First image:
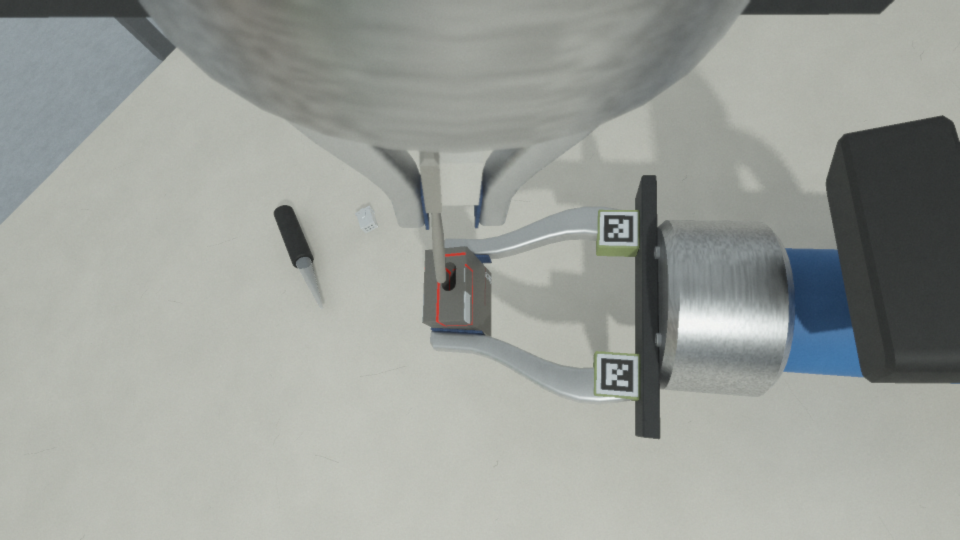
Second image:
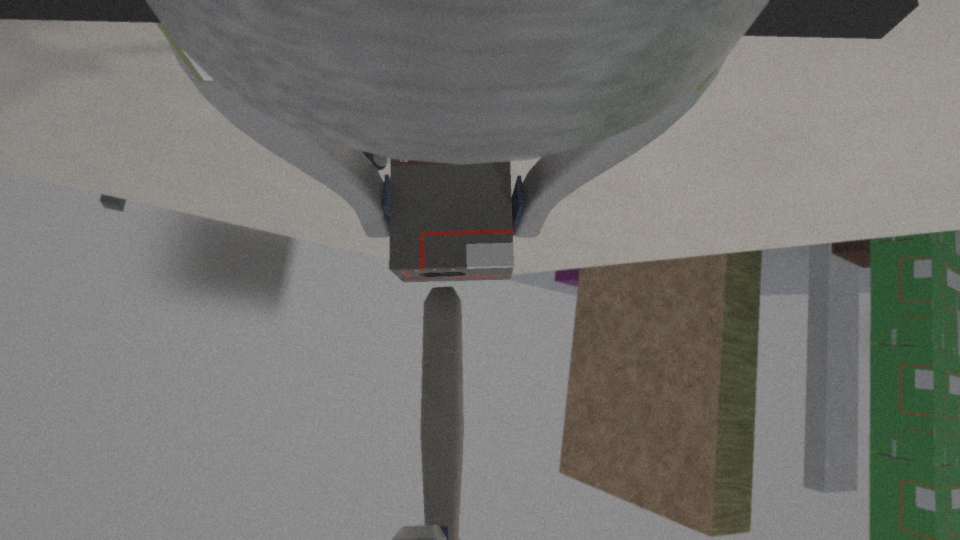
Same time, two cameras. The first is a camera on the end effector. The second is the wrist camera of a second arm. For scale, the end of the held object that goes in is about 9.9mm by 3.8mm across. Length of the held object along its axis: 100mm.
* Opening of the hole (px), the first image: (448, 276)
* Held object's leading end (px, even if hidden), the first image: (441, 273)
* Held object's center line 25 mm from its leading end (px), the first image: (439, 254)
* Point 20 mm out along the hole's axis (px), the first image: (430, 261)
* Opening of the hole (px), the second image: (442, 274)
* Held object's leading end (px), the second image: (442, 288)
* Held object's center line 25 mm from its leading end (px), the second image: (442, 381)
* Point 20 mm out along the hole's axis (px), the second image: (443, 351)
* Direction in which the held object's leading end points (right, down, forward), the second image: [-0.03, -0.86, 0.50]
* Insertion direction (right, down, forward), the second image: [-0.02, -0.98, 0.19]
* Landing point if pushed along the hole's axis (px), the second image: (442, 275)
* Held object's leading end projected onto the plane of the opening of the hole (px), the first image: (444, 276)
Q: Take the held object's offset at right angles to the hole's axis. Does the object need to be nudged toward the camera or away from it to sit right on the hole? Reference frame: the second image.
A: Toward it
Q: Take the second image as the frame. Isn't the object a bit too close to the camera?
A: No
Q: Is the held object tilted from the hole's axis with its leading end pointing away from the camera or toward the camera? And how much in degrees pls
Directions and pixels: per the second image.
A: 20° away
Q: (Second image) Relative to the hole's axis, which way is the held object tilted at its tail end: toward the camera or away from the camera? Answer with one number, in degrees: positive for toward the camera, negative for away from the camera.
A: 20
